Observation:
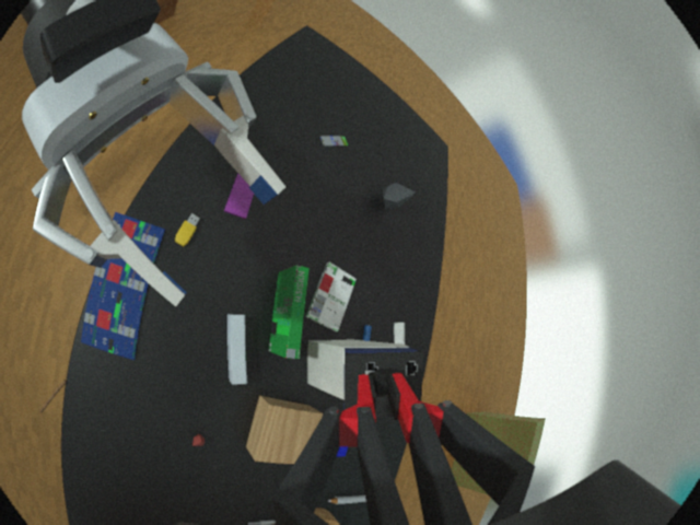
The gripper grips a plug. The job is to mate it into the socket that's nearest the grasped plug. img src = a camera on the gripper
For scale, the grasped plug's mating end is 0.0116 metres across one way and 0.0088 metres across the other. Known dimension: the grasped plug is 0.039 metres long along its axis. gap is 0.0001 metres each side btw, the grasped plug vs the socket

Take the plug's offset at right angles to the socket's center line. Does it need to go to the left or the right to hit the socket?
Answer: right
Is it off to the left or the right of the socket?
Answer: left
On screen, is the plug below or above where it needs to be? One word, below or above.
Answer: below
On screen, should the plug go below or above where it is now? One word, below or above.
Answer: above
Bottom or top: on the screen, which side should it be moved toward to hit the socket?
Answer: top
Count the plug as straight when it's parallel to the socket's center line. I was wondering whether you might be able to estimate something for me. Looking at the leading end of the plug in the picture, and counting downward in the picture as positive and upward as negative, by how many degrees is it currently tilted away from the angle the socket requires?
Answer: +2°
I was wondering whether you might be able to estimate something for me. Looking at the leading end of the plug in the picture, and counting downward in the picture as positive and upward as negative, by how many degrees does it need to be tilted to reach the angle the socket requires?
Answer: -2°
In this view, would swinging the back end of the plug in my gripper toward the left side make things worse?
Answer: No
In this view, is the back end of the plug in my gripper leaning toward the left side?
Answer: No
